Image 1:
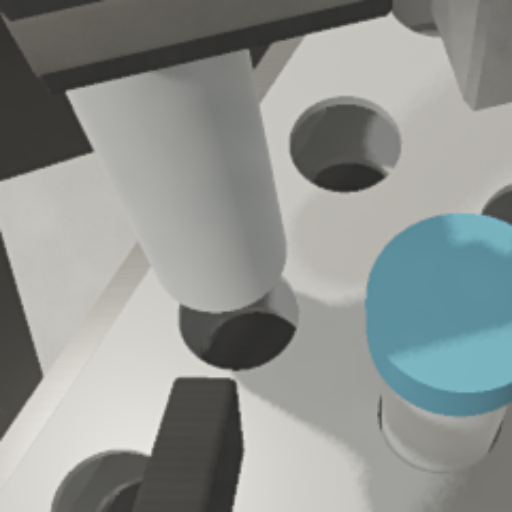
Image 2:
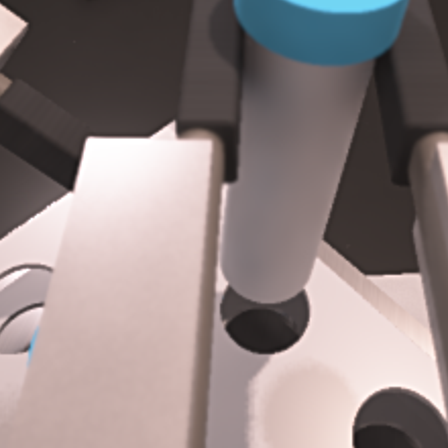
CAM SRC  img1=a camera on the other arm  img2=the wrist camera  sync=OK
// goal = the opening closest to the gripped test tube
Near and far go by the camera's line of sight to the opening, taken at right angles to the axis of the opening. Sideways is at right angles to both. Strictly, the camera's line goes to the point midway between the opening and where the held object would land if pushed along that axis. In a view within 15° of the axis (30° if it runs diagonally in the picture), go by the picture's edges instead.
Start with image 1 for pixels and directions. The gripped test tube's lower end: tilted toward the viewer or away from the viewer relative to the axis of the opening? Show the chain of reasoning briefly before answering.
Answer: Lower end at (221, 255)
30 mm back along its center line: (187, 155)
If it were straight, that would be at (187, 163)
The difference has a component of 7.4 px away from the viewer
At about 5.44 px/mm, that's 7.4 / 5.44 = 1.4 mm
Its upper end leans asin(1.4 / 30) = 3° that way, so its lower end points toward the viewer
Answer: Toward

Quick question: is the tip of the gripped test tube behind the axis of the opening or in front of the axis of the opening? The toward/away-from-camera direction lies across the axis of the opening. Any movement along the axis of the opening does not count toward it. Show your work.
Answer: Image 1: lower end at (221, 255), opening at (238, 314)
Image 2: lower end at (266, 258), opening at (265, 307)
Let g be the gap along the axis, d the offset away from image 1's camera, and s the offset to the right in image 1
s ≈ 0.8 mm
In image 1 it looks 11.6 mm out along the axis: 0.44 g + 0.9 d = 11.6
In image 2 it looks -1.4 mm across the axis (right is positive): 0.98 d + 0.19 s = -1.4
Solving: g = 29.6 mm, d = -1.6 mm
Answer: In front
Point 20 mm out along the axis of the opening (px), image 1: (223, 272)
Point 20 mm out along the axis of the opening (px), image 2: (269, 273)
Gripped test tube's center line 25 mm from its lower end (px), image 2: (276, 206)
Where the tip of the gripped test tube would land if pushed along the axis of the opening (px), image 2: (260, 310)
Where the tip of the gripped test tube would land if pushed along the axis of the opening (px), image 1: (244, 319)

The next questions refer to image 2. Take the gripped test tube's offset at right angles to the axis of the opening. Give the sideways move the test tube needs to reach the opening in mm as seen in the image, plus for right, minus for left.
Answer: +1.4 mm

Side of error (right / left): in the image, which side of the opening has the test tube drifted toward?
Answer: Left

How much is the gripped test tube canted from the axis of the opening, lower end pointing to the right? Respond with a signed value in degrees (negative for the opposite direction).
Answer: -3

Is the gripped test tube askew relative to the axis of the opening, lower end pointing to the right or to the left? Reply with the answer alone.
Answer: Left
